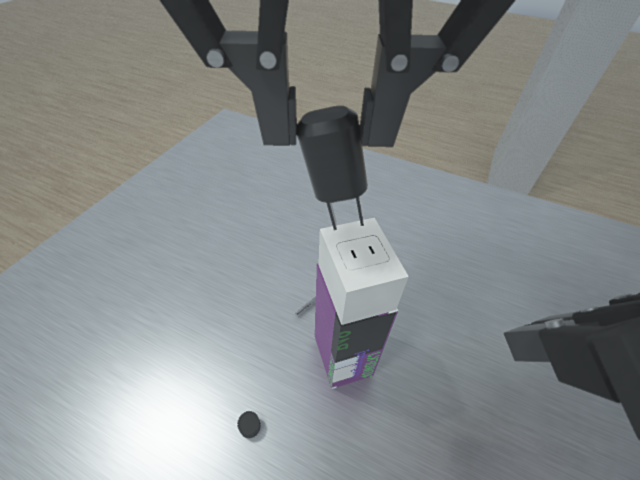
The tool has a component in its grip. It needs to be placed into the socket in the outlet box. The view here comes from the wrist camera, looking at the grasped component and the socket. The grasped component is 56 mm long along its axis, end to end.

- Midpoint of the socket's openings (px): [362, 252]
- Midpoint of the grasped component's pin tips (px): [348, 223]
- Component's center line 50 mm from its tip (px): [327, 130]
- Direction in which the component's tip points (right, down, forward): [0.21, 0.65, 0.73]
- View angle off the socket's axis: 40°
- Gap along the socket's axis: 58.1 mm
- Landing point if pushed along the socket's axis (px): [340, 291]
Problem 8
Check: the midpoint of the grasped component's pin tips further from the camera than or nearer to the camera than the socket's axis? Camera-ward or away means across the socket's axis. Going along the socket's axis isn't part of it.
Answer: Nearer
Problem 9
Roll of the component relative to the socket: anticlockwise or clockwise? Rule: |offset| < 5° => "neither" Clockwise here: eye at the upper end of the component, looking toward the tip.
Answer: Clockwise
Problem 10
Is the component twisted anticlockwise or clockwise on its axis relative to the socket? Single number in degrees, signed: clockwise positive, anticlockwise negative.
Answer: 16
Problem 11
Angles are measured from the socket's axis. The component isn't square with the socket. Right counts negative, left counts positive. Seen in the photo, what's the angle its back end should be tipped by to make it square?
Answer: -13°
